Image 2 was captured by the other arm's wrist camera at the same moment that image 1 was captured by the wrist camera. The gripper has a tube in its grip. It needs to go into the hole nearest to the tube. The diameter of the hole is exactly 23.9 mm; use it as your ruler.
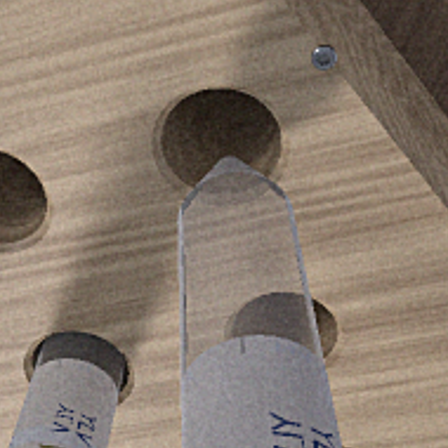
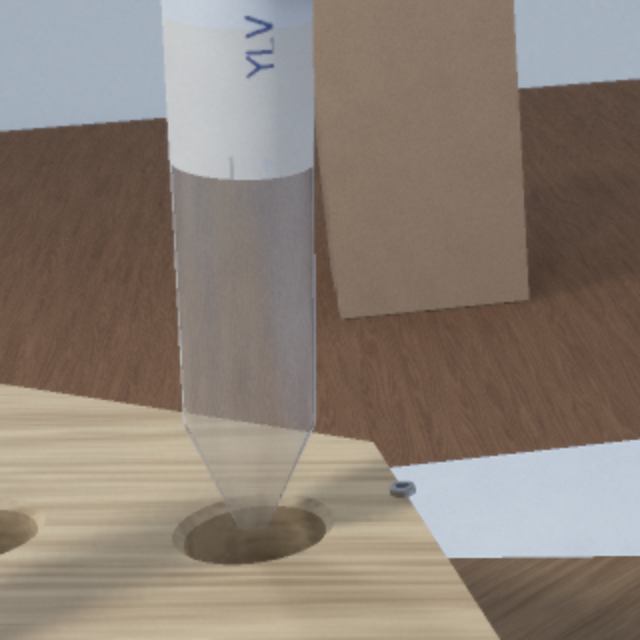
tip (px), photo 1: x=229, y=168
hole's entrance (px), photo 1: x=220, y=147
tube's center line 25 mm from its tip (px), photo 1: x=238, y=242
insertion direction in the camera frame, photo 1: [0.11, -0.60, 0.79]
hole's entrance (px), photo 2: x=254, y=527
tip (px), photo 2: x=253, y=523
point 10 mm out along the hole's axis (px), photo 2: x=246, y=473
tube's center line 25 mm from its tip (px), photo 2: x=248, y=384
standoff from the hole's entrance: 2 mm
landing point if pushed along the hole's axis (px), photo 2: x=254, y=536
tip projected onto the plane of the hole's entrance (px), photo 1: x=230, y=161
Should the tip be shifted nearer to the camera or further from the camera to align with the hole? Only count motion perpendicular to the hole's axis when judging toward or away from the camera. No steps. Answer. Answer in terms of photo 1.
nearer
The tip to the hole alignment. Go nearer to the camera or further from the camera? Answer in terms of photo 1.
nearer
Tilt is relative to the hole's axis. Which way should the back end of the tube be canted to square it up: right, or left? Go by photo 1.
It should be canted left.
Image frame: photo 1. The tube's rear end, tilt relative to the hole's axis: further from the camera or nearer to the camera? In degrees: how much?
0.6 degrees nearer
